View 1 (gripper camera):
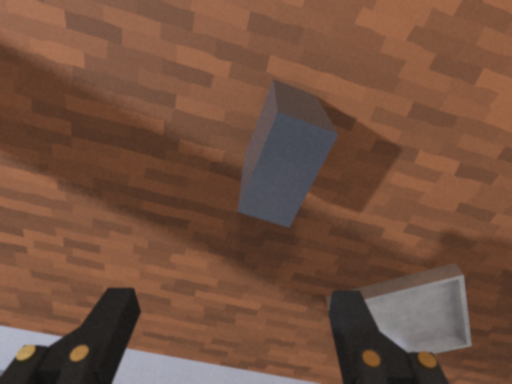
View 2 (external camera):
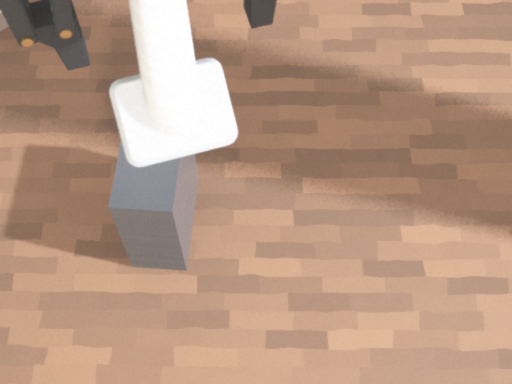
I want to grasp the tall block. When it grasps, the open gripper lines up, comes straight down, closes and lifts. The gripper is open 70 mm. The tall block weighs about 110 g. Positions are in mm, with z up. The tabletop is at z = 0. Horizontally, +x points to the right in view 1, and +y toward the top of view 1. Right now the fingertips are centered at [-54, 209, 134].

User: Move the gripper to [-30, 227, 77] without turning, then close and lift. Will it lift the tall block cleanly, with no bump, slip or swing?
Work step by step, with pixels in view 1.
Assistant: Open fingertips: [220, 181] and [363, 182]
Their height above the table: 77 mm
Way in: clear.
Between the pads: nothing. They close 4 mm short of it.
Answer: No

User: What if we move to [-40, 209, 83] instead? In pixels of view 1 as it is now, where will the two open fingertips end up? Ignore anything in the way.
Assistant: [200, 218] and [339, 220]

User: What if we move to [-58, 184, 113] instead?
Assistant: [157, 299] and [308, 301]
